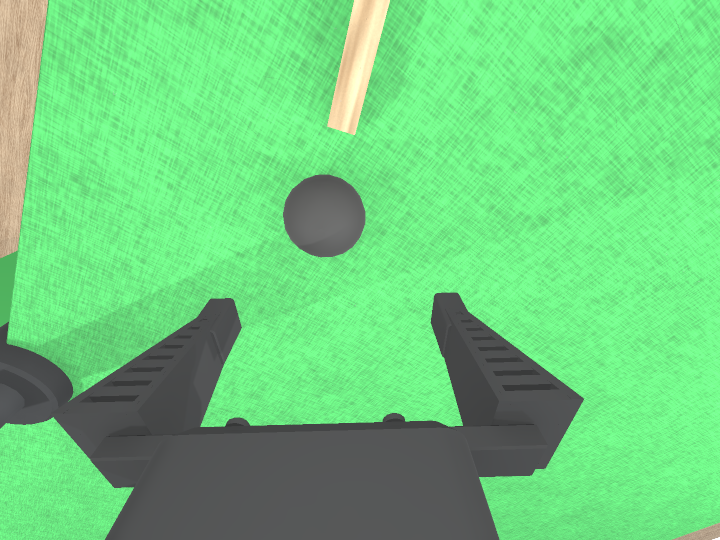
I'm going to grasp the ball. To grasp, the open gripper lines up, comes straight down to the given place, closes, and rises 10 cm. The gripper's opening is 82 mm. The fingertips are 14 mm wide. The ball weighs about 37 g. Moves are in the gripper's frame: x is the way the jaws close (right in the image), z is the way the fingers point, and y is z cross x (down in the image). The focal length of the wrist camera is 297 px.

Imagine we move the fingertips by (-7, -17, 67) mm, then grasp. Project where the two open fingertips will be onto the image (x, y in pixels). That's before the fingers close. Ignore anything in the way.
(258, 218) and (397, 215)

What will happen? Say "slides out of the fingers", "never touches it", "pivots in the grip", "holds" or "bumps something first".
holds

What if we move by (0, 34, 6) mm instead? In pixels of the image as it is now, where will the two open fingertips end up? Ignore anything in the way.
(257, 361) and (422, 356)

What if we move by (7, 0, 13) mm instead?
(263, 295) and (440, 290)

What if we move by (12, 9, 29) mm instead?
(284, 291) and (441, 287)

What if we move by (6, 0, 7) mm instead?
(256, 302) and (440, 298)

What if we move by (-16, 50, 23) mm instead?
(243, 357) and (385, 353)

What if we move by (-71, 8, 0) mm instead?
(78, 331) and (267, 326)

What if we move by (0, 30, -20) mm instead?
(237, 401) and (435, 395)

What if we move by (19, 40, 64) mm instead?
(310, 300) and (432, 297)
